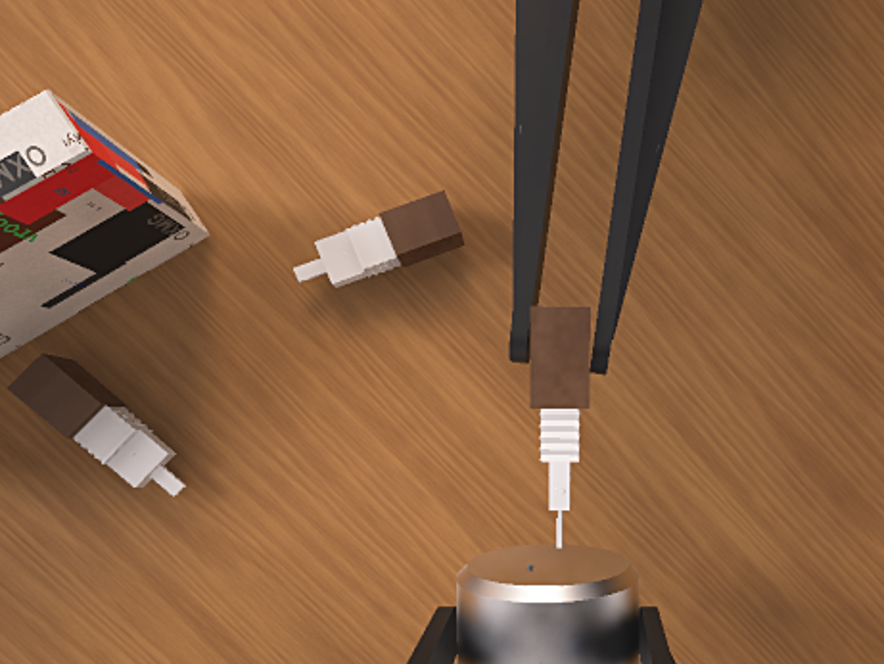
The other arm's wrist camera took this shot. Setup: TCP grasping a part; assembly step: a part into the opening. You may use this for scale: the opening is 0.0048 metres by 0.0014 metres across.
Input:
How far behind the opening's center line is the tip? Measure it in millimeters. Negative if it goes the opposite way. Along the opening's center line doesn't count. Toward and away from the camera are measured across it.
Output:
-1
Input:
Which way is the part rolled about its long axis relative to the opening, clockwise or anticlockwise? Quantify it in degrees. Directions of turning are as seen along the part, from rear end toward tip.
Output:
Can't tell exactly from this view: somewhere between 12.0° clockwise and 32.0° anticlockwise. A closer look or another angle would help.
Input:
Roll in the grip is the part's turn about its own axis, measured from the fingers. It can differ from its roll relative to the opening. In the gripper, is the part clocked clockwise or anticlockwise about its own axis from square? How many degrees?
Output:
Unclear from this view: somewhere between 15.0° clockwise and 29.0° anticlockwise. I'd look again from closer, or from another side.
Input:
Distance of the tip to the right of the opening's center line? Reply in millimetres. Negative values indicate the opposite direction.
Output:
7
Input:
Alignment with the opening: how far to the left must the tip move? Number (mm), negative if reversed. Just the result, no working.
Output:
7
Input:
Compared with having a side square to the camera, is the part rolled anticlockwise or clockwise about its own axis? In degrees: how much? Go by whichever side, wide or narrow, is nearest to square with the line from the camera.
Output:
Can't tell exactly from this view: probably between 8.0° clockwise and 37.0° anticlockwise. A closer look or another angle would help.
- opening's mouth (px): [530, 568]
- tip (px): [560, 545]
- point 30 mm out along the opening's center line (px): [529, 433]
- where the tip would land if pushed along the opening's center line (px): [560, 568]
